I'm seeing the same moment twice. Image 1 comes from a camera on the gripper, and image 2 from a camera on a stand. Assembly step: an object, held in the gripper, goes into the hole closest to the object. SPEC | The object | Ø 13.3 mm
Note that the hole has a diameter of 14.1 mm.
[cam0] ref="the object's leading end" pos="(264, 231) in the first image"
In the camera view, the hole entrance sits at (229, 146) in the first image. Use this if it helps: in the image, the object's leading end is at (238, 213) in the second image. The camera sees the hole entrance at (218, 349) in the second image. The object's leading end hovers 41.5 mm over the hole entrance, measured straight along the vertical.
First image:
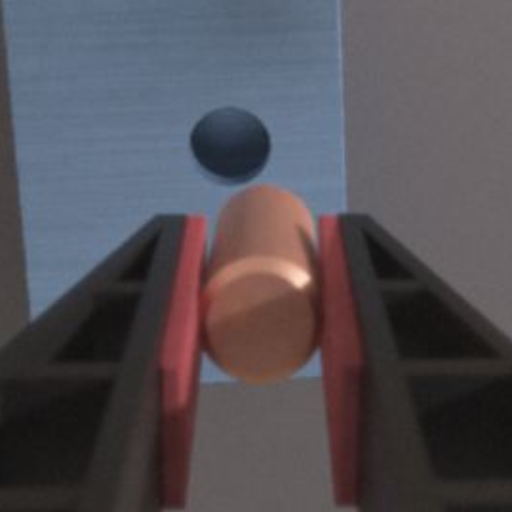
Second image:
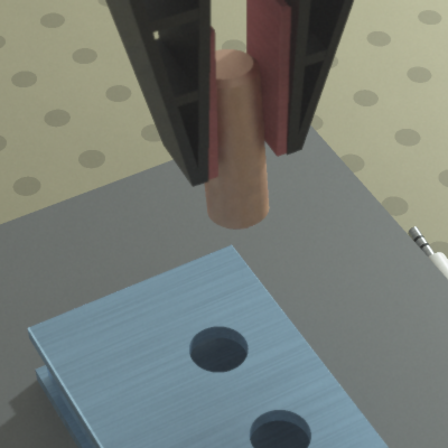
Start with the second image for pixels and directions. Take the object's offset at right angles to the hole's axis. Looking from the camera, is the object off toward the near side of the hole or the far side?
Far side

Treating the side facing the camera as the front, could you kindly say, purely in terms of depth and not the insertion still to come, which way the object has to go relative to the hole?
Toward the front

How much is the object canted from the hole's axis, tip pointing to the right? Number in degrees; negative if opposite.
4

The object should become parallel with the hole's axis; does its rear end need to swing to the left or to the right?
Right

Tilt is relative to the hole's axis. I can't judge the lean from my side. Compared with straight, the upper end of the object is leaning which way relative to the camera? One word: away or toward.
away

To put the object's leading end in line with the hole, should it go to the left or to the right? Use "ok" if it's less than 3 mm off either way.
Left

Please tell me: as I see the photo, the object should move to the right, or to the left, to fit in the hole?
To the left
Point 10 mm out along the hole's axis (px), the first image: (227, 166)
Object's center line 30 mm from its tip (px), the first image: (261, 301)
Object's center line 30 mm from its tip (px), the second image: (228, 95)
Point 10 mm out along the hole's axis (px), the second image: (218, 322)
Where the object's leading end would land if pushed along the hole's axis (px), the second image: (237, 335)
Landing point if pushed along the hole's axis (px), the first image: (264, 137)
